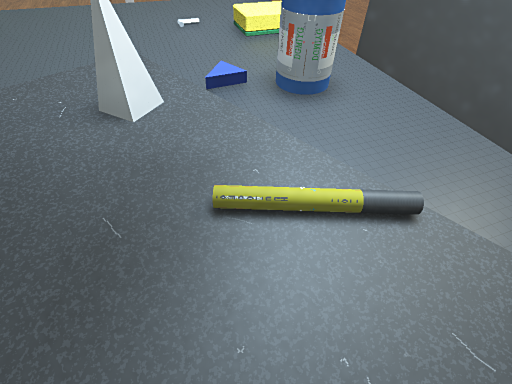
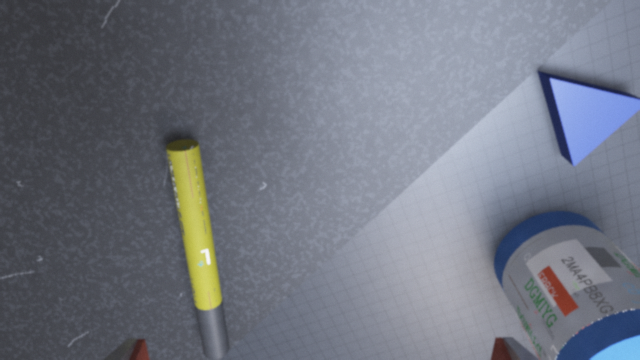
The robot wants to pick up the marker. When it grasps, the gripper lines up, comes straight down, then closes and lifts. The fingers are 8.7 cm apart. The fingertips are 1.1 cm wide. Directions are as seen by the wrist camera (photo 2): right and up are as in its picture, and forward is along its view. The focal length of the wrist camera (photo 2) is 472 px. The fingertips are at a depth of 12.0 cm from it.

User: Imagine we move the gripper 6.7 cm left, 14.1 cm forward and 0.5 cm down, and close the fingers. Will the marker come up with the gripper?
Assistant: No
